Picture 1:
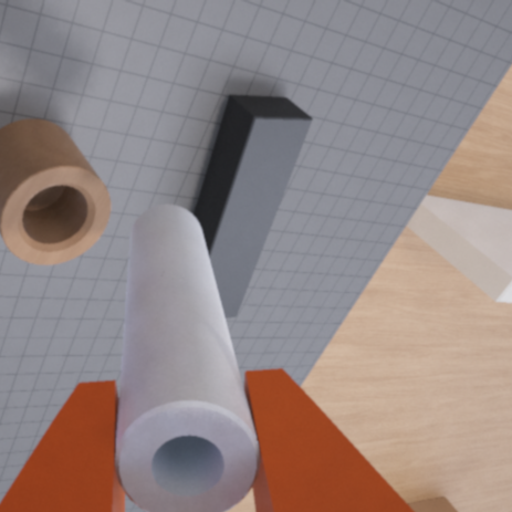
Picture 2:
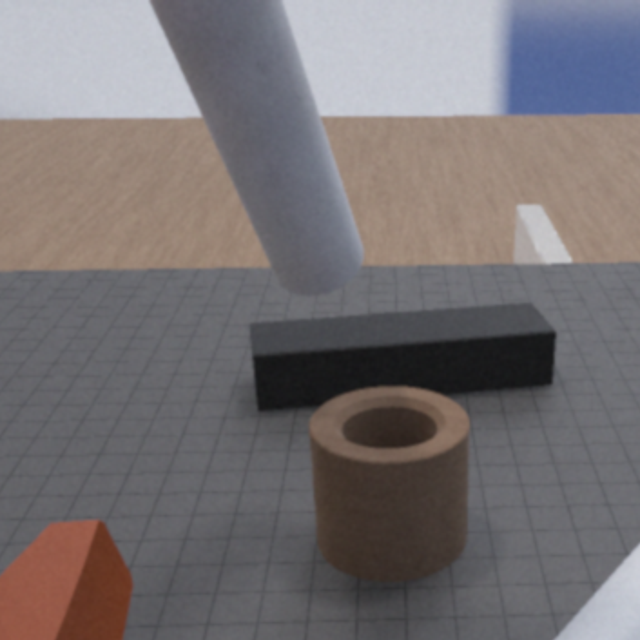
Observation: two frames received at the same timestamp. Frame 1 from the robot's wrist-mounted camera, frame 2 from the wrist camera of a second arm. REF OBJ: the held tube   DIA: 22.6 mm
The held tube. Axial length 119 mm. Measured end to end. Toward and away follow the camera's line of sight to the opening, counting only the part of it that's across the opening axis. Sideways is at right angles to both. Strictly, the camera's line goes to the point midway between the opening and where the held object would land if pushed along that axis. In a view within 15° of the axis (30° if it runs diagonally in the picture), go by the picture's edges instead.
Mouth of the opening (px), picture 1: (57,218)
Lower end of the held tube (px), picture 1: (166,240)
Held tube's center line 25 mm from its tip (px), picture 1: (168,266)
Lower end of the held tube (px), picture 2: (318,260)
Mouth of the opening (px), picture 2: (389,421)
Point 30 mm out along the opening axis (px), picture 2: (386,306)
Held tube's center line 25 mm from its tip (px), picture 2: (289,184)
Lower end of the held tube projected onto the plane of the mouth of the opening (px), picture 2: (326,387)
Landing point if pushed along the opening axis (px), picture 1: (123,182)
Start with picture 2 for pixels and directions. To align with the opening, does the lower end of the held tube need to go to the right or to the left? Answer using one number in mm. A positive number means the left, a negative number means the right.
-16
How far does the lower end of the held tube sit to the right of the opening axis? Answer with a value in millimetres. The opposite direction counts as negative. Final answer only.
-16
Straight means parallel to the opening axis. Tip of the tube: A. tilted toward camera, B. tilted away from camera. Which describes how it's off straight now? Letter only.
B
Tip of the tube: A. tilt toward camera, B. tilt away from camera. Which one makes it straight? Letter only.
A
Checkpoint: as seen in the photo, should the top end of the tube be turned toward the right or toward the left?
right
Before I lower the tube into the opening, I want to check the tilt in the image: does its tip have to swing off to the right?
No
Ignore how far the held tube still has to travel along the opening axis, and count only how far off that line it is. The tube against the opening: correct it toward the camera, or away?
toward the camera
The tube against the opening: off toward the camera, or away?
away
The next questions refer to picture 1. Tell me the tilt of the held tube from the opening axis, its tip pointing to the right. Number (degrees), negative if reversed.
11.2
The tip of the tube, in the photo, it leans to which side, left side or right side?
right
